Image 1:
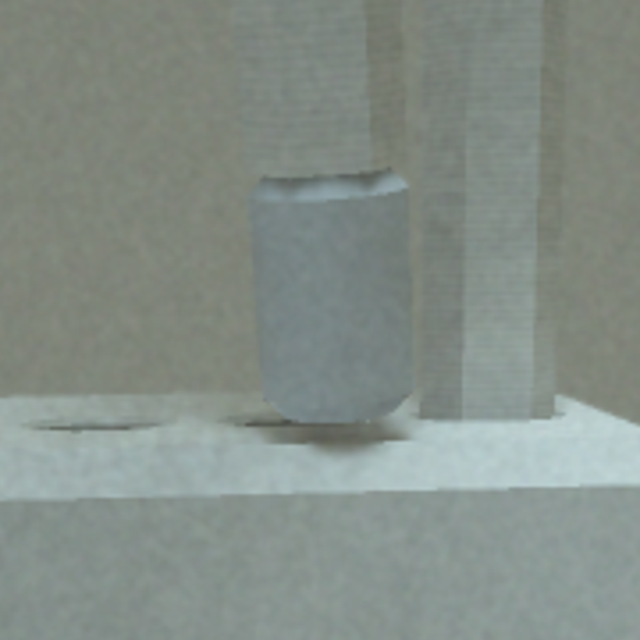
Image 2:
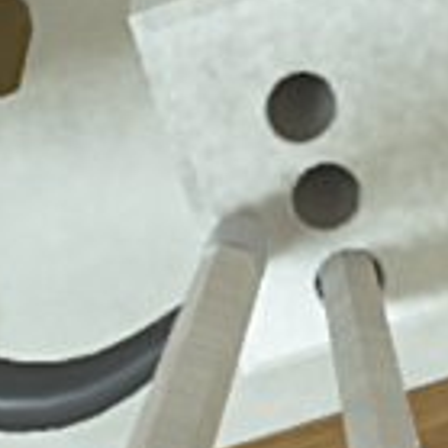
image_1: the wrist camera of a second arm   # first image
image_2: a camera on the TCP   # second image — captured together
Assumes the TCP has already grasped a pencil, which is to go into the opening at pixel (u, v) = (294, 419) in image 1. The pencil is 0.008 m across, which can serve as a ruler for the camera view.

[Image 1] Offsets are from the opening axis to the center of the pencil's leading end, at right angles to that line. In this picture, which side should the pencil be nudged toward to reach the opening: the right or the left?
It should be nudged toward the left.
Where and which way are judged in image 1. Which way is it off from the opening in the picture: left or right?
Right
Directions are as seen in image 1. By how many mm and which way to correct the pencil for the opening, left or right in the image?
2.5 mm left
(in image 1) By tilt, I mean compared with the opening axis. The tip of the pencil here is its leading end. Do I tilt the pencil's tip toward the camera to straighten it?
Yes.
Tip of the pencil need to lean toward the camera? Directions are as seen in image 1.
Yes
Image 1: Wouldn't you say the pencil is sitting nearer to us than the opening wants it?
Yes
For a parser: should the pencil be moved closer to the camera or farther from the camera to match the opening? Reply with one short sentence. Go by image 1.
It should be moved farther from the camera.
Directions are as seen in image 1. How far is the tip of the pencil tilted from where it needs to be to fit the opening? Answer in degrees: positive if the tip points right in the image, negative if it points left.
+3°
